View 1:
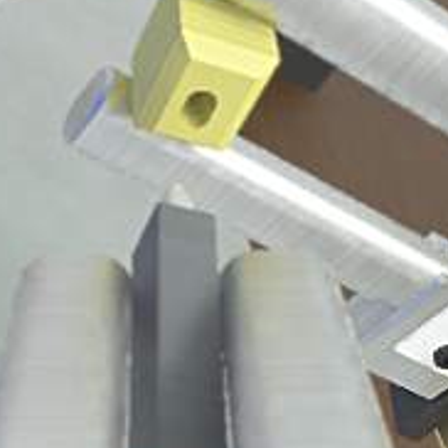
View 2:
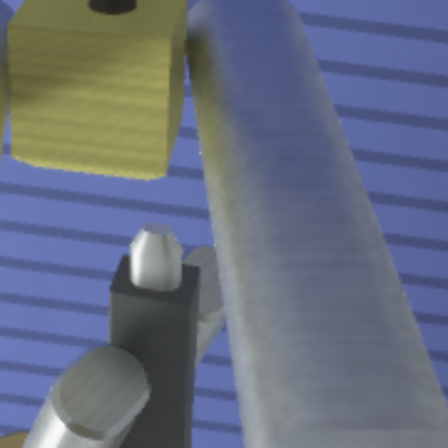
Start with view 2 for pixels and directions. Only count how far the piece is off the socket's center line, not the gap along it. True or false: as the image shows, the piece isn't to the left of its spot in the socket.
True
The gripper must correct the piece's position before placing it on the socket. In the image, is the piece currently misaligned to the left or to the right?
To the right
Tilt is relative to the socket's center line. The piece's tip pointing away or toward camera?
toward
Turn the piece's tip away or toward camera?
away
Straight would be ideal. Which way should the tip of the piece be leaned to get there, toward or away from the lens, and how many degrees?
Away from the lens, 2°
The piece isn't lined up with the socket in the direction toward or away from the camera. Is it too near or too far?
Too far
